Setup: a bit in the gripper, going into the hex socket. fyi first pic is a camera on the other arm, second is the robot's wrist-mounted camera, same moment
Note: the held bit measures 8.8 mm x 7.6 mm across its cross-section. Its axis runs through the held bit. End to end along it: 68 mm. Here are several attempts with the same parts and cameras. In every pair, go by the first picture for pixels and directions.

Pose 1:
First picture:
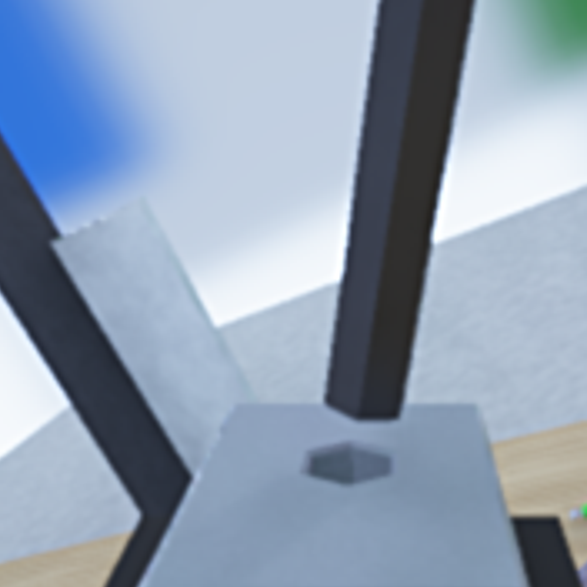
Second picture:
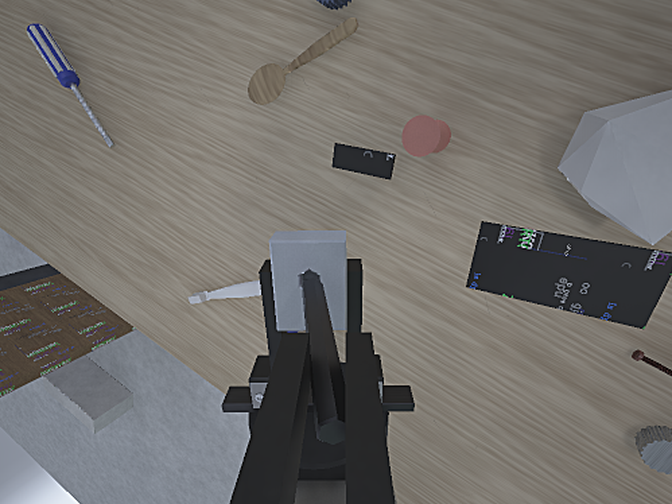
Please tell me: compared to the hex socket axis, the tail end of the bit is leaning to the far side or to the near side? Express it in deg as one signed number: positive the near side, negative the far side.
+4.2

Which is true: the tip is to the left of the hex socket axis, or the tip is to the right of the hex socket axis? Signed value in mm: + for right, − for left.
+1.5

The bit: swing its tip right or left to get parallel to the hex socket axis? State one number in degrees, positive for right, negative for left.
+8.8

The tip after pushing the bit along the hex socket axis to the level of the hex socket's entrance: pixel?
(365, 461)

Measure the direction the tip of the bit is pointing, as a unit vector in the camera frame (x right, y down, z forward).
[-0.16, 0.91, 0.38]

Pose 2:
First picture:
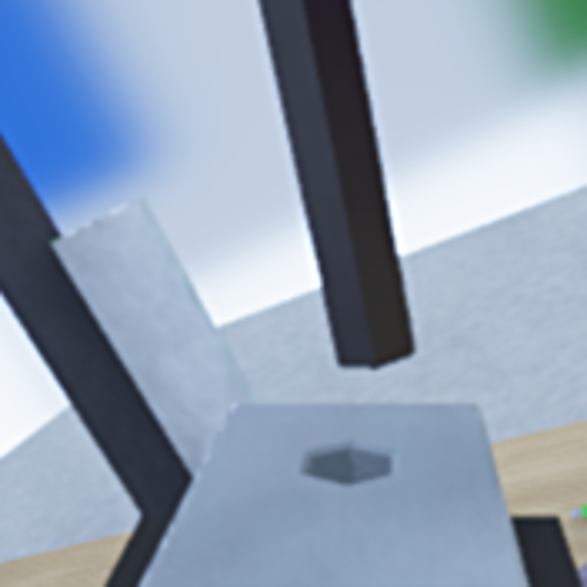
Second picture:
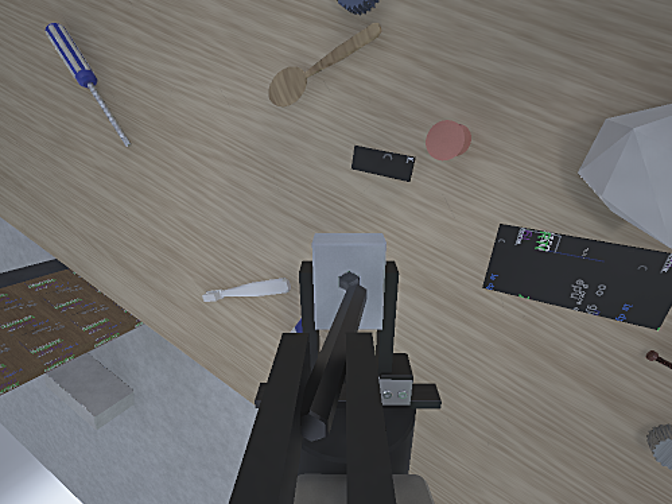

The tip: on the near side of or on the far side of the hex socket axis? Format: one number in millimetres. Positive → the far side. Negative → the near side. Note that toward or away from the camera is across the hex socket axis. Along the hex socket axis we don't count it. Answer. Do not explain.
0.0

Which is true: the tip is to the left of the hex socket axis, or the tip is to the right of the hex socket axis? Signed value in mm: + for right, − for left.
+2.9

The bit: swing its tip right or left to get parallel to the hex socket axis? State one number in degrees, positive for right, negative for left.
-10.4

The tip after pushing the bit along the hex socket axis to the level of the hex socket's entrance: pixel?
(378, 461)

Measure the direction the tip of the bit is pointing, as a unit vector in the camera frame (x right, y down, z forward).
[0.18, 0.93, 0.32]

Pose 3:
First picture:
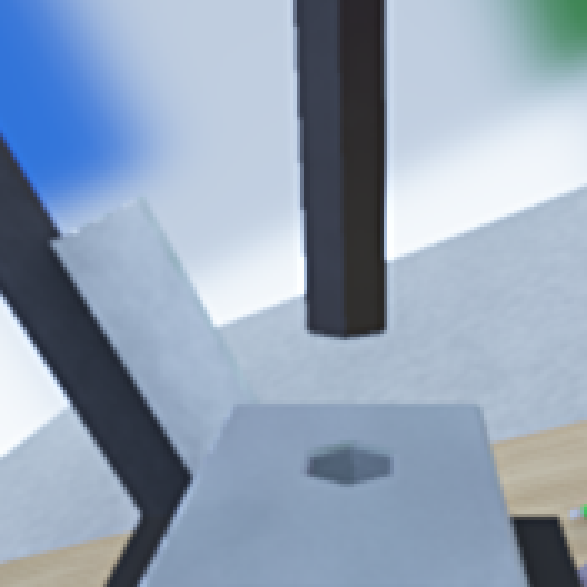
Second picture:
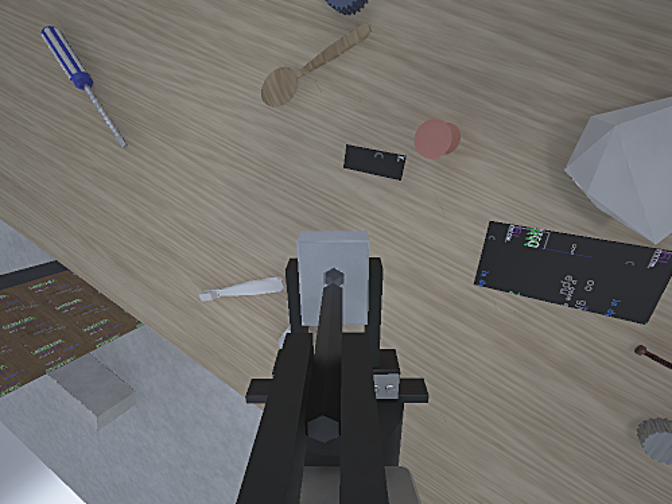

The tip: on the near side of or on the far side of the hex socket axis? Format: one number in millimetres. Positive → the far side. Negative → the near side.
0.0

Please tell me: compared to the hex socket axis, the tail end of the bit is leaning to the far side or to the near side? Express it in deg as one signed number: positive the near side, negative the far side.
0.0

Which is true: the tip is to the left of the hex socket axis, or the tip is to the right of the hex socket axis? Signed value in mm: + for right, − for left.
0.0

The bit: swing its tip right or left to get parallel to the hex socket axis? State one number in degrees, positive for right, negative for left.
0.0

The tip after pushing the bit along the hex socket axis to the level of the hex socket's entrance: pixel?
(350, 461)

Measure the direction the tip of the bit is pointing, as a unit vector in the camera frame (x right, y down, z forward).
[0.00, 0.95, 0.32]

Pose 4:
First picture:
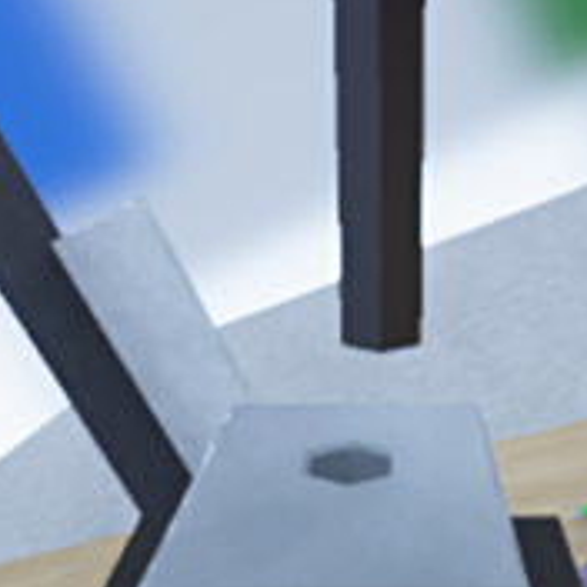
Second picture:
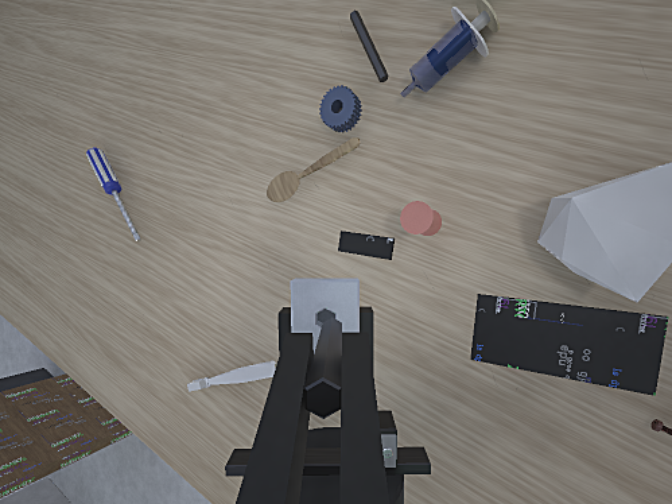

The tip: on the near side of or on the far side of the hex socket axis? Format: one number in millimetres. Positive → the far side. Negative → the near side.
-1.1

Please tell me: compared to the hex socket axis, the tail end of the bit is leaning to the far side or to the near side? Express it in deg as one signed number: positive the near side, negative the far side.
0.0

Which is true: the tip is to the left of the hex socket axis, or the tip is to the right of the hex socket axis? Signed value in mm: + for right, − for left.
+3.3

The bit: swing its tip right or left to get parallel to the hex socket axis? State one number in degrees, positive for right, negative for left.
0.0

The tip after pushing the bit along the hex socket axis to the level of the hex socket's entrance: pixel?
(382, 465)

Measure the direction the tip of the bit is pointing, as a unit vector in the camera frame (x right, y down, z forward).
[0.00, 0.95, 0.32]

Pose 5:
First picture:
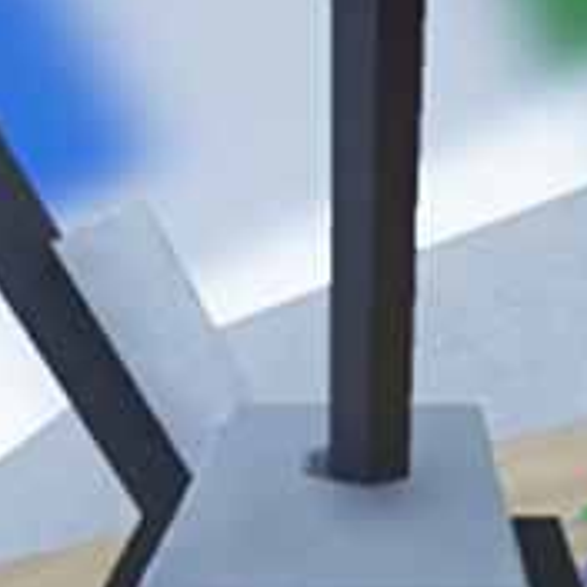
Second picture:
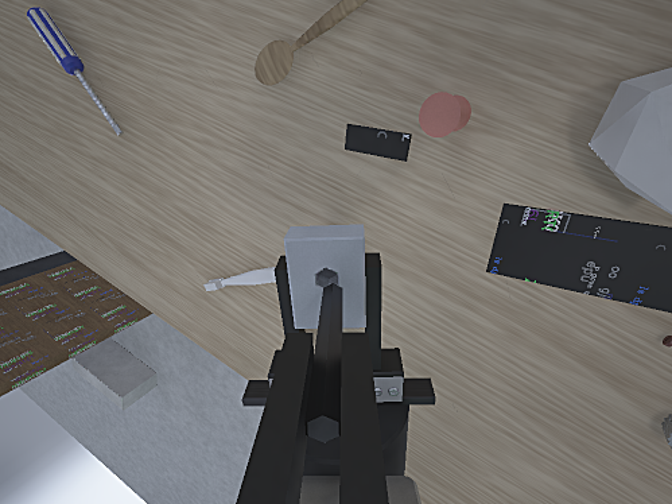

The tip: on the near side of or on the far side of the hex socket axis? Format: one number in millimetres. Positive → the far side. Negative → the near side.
-5.2

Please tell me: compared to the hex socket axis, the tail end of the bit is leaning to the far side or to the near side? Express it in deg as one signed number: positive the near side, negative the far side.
-3.3

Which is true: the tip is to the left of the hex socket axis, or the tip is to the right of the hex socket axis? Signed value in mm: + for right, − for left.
+1.9

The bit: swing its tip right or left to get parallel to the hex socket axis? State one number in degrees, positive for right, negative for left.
+1.8

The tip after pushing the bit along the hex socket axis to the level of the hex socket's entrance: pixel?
(370, 484)

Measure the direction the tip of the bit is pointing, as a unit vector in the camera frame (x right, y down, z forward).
[-0.03, 0.96, 0.27]
